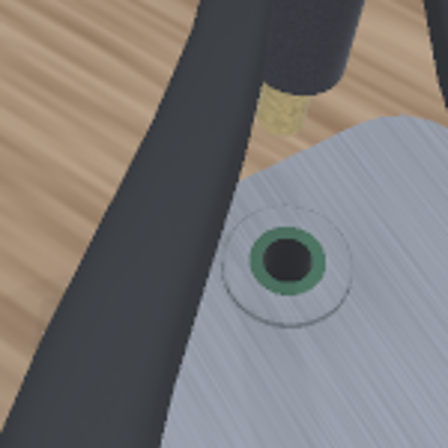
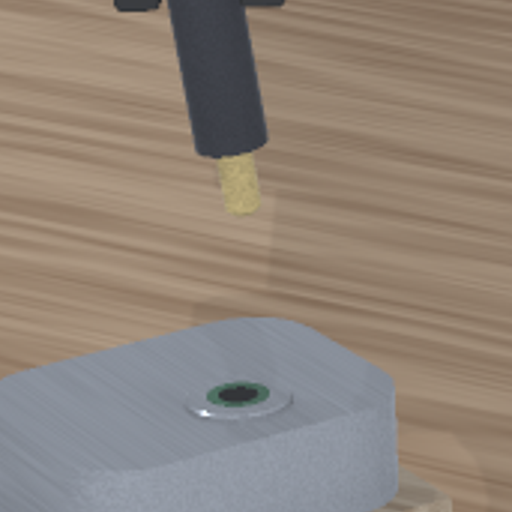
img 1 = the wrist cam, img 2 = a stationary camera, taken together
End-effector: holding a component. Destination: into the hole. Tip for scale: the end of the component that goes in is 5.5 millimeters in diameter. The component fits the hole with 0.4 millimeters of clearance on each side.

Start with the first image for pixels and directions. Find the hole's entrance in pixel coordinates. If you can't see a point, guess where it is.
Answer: (287, 260)
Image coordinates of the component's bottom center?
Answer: (278, 120)
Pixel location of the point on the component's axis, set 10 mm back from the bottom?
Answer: (294, 61)
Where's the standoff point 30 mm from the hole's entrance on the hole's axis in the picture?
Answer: (300, 107)
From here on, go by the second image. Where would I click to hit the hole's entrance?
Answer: (238, 394)
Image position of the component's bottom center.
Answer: (244, 211)
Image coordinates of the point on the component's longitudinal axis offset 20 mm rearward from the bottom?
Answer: (221, 87)
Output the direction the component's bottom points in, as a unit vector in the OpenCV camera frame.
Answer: [0.13, 0.92, 0.37]
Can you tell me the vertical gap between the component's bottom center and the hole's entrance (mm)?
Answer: 29.1 mm
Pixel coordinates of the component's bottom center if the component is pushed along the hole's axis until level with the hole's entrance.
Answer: (254, 391)
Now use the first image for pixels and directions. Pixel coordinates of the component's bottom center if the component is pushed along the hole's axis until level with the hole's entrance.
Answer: (268, 268)
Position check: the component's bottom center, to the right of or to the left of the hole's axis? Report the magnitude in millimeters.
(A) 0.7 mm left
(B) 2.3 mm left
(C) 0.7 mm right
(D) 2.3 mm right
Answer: B
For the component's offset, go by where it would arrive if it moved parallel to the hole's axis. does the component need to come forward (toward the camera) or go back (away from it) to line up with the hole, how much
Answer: back, 1.3 mm
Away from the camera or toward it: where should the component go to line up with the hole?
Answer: Away from it
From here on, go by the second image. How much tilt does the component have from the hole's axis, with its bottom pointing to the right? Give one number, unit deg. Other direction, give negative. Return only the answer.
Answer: 7
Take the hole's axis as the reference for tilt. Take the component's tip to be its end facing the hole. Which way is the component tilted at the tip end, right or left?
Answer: Right
